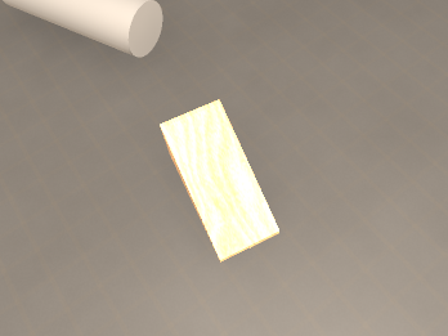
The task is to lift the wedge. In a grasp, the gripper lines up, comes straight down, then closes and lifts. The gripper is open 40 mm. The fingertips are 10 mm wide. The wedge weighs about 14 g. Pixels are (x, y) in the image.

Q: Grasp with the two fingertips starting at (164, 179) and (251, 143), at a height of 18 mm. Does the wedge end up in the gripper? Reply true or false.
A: true
